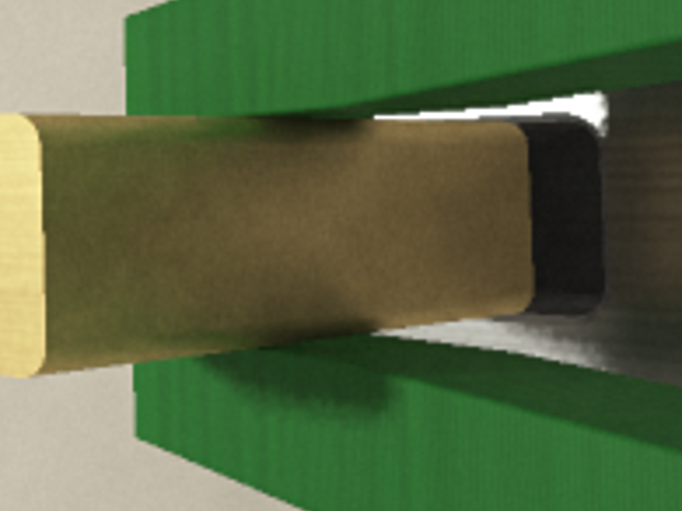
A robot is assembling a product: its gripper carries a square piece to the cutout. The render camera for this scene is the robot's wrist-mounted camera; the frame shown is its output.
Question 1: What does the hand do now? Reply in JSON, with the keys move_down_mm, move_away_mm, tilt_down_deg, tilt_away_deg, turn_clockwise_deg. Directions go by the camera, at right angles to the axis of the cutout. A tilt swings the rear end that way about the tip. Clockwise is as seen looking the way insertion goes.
{"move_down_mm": 0.4, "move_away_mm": 0.2, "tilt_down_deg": 0, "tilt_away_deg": 0, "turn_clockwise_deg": 0}
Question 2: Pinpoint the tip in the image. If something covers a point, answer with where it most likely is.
[432, 217]
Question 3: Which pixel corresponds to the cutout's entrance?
[494, 218]
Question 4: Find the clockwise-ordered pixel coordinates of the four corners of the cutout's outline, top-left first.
[399, 128], [594, 119], [601, 319], [405, 306]
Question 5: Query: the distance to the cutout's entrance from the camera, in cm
15.1 cm
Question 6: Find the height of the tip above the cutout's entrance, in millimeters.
11.1 mm
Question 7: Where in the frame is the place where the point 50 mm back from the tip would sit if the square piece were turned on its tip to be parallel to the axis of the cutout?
[43, 234]
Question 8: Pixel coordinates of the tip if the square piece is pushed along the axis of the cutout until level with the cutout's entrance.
[496, 214]
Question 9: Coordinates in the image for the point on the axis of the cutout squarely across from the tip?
[429, 221]
